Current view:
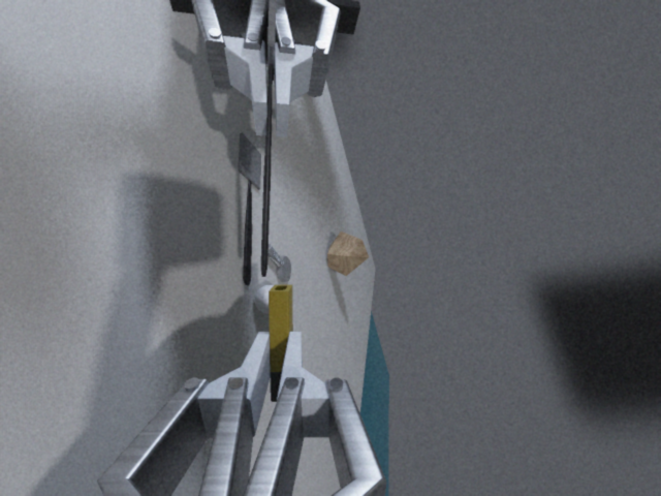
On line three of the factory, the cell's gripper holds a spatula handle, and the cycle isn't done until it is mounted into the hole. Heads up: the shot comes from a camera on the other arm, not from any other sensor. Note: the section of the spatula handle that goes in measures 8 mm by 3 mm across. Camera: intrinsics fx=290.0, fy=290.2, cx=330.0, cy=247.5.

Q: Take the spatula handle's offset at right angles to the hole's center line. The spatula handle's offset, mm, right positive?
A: -7.6 mm
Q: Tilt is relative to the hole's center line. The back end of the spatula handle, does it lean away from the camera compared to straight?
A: No
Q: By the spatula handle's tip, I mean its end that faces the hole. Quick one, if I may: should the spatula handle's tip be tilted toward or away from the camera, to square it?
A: Toward
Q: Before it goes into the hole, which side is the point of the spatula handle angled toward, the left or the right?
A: It's angled toward the left.
